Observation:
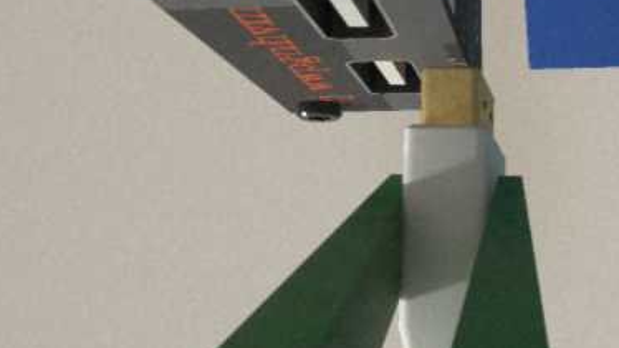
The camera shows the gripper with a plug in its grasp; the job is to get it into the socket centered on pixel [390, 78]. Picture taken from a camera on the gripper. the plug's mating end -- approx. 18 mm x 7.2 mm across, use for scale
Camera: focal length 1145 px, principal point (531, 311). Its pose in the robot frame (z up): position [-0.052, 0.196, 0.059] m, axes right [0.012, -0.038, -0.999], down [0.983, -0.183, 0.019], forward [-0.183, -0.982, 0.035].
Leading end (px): (460, 83)
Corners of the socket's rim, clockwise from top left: (346, 61), (409, 60), (428, 92), (372, 94)
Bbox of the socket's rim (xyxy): [346, 60, 428, 94]
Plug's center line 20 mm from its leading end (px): (455, 242)
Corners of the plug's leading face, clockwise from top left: (420, 66), (480, 66), (495, 98), (442, 98)
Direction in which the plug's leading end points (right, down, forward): [0.03, -1.00, 0.02]
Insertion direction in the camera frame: [-0.02, -1.00, 0.03]
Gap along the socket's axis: 2.5 mm
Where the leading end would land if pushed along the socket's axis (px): (459, 63)
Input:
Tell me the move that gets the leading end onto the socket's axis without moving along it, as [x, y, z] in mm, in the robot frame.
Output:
[-1.1, -6.8, 9.9]
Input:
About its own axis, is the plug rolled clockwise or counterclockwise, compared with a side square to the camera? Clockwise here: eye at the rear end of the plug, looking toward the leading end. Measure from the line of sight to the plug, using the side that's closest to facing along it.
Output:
Counterclockwise
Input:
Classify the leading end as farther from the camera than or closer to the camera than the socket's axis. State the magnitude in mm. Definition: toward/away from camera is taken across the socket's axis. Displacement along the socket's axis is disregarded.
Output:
8.1 mm closer
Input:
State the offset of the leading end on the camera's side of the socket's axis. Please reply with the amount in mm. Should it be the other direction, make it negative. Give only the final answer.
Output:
+8.1
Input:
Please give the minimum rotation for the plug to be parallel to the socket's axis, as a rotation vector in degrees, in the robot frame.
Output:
[0, 2, 0]
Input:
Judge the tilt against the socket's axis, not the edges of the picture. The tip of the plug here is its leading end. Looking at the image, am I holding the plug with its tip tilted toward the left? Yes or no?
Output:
No
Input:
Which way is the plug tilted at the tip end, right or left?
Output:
Right
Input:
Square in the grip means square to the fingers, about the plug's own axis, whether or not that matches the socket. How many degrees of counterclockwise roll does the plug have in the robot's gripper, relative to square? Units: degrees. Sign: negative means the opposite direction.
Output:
+2
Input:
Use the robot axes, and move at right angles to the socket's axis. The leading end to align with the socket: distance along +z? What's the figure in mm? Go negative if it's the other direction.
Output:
+9.9
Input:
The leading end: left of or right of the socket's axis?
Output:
Right
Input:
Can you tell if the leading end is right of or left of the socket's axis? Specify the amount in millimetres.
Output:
9.0 mm right
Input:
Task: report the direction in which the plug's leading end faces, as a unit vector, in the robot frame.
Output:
[-0.99, 0.16, -0.04]
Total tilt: 2 degrees
